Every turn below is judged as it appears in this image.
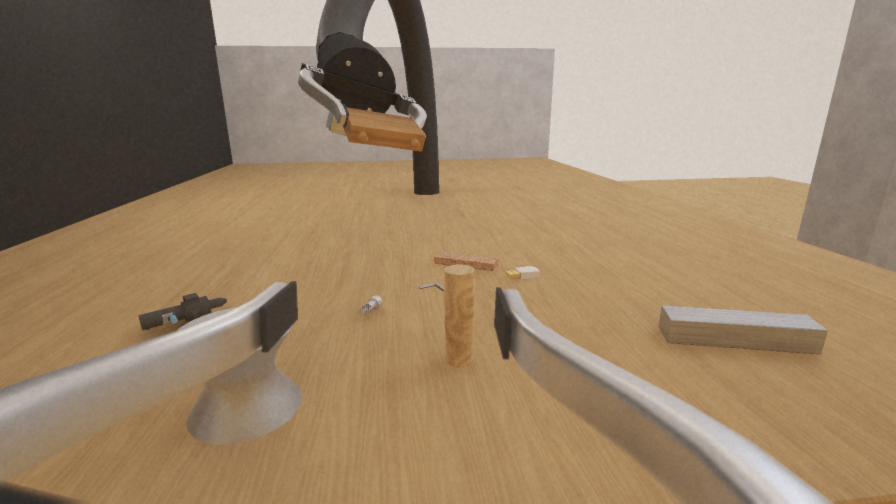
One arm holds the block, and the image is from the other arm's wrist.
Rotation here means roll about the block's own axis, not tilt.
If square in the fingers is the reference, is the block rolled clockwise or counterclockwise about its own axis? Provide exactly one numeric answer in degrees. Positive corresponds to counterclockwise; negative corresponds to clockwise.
7.0
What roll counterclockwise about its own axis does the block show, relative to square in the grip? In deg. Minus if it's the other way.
7.0
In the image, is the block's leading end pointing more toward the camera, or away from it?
Toward
